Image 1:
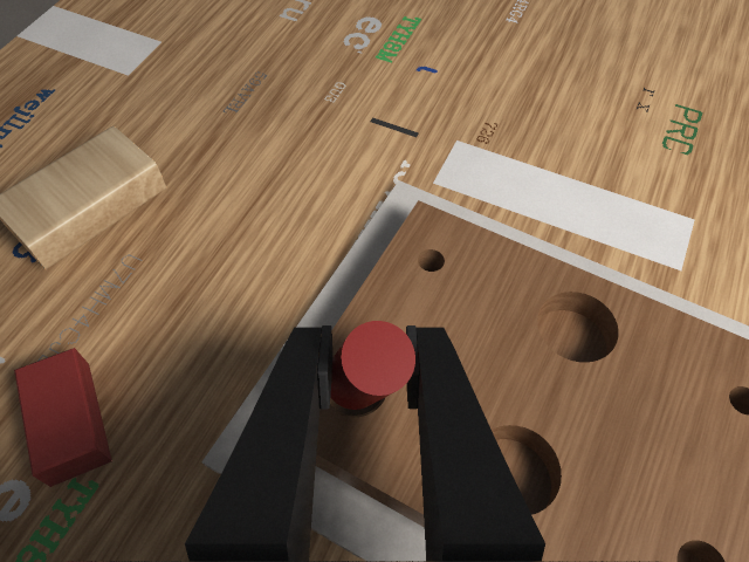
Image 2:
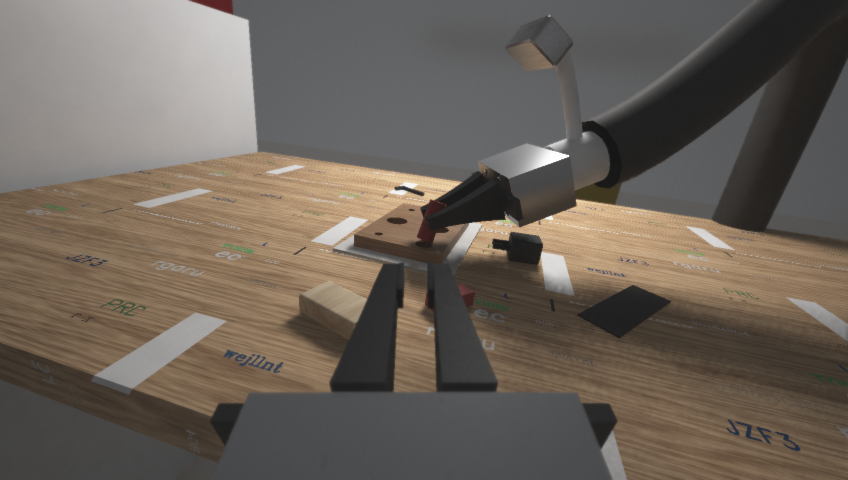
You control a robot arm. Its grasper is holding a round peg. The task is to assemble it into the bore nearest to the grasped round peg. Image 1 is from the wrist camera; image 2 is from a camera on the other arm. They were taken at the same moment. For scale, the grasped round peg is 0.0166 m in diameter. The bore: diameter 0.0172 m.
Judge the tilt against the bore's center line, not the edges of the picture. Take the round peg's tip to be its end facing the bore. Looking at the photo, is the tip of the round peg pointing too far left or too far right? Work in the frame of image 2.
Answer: It's pointing too far left.
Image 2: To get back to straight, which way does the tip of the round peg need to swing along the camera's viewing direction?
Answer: Away from the camera
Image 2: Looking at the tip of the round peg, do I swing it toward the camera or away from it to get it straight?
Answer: Away
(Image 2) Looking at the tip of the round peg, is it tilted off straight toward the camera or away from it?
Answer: Toward
